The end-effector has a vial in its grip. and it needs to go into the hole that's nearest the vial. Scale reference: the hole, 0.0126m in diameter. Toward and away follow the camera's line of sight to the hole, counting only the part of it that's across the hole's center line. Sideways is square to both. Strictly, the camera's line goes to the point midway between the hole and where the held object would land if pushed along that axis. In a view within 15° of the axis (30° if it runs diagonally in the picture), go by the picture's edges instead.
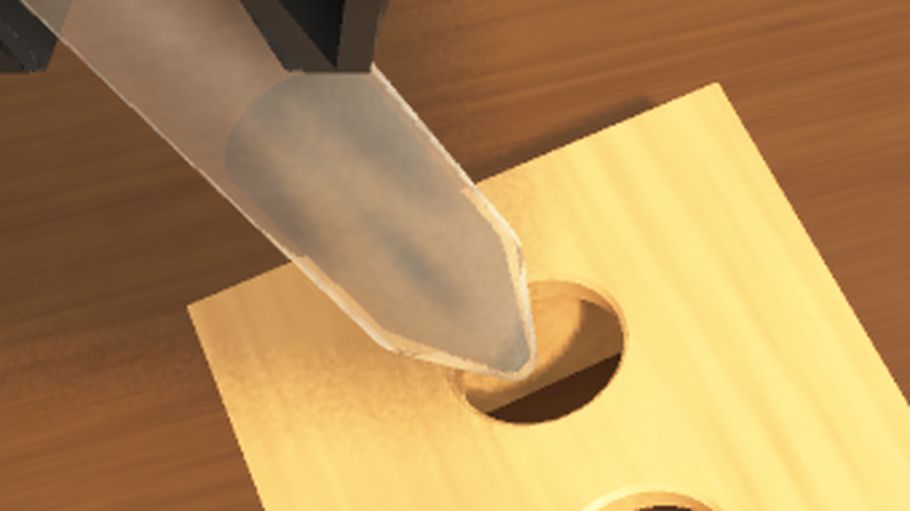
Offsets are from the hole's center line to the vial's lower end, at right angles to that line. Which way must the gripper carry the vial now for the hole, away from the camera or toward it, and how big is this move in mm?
Away from the camera, 1 mm.
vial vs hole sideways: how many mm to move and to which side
2 mm, right
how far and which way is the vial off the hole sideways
2 mm left
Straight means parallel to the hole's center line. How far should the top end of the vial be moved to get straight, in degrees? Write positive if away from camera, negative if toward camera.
-7.1°
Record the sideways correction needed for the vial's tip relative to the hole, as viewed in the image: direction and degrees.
Left, 8.3°
